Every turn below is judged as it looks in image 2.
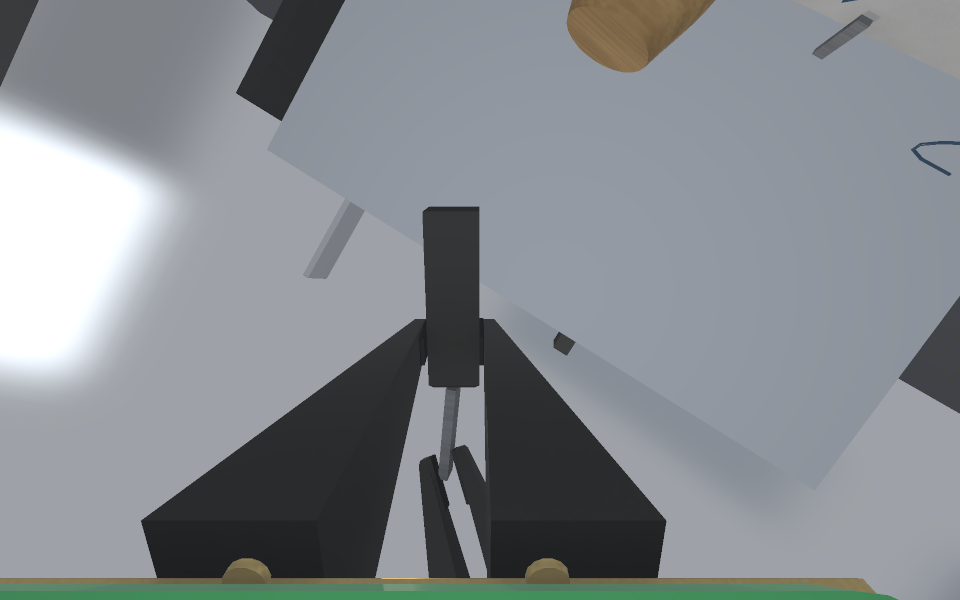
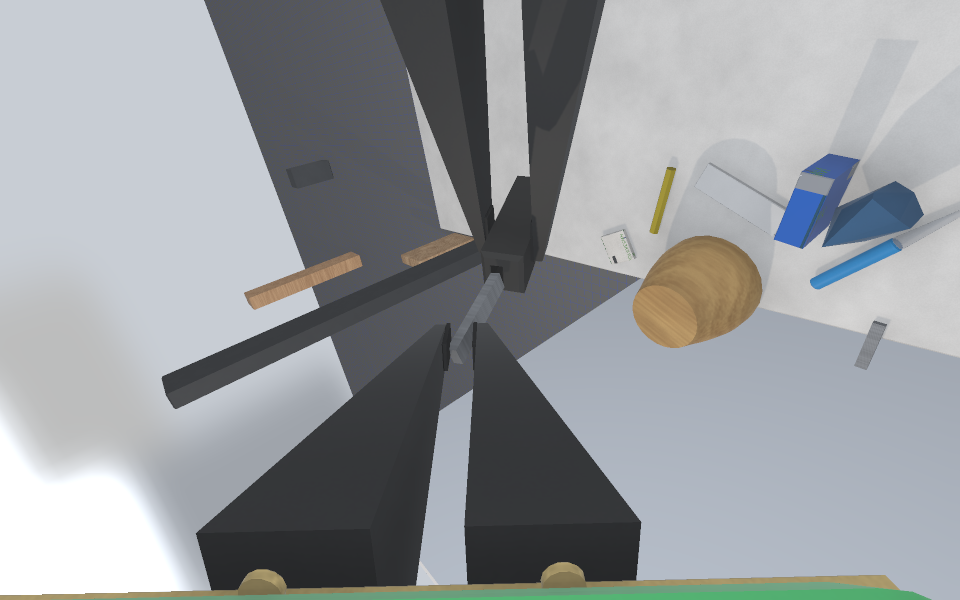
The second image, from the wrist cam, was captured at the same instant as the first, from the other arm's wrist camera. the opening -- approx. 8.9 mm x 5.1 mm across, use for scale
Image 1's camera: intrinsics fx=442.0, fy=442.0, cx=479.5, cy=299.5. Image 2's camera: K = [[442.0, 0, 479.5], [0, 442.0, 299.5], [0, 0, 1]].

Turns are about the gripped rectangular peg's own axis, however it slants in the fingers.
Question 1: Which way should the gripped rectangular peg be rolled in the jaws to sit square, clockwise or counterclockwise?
clockwise

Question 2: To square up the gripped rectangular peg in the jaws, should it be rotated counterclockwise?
no
